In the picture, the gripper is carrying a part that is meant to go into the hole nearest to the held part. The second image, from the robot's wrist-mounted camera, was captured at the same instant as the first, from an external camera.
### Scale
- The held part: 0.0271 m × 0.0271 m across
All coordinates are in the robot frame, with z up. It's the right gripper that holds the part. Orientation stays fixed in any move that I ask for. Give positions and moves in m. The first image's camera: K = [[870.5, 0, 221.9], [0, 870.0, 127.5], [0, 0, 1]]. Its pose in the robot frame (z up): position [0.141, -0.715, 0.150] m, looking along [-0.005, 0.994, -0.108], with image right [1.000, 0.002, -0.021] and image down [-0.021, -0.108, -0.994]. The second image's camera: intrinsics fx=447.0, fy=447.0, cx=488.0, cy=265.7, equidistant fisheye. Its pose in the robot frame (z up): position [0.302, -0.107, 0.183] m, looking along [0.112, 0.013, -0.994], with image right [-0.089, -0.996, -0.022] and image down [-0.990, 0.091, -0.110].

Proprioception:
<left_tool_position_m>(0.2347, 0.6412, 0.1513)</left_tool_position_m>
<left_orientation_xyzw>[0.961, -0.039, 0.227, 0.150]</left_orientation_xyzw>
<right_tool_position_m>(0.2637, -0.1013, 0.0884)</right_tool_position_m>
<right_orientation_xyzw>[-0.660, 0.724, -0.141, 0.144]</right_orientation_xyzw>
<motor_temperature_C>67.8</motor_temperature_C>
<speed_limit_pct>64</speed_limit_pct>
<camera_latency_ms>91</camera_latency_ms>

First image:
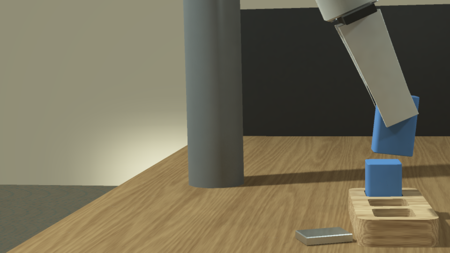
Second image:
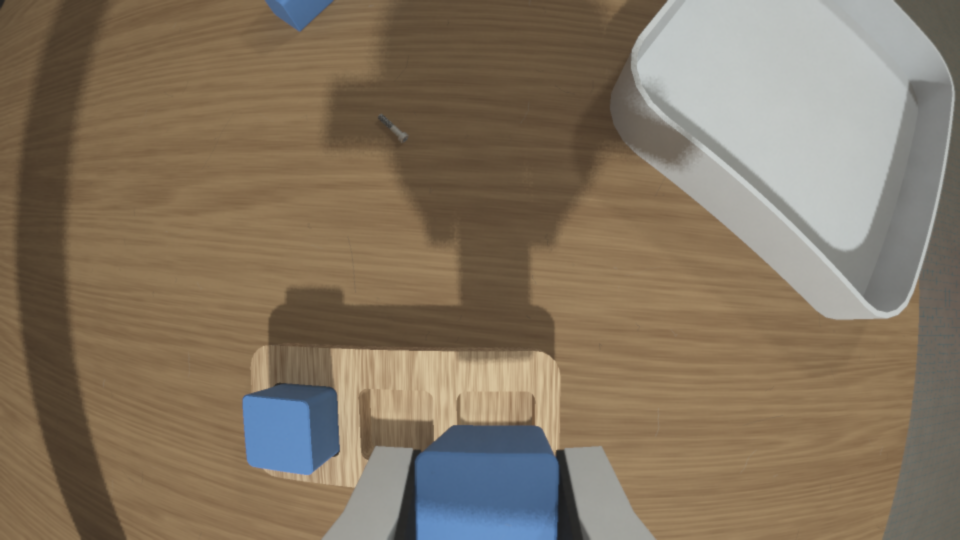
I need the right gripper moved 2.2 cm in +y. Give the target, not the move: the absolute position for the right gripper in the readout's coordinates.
(0.2637, -0.0793, 0.0884)
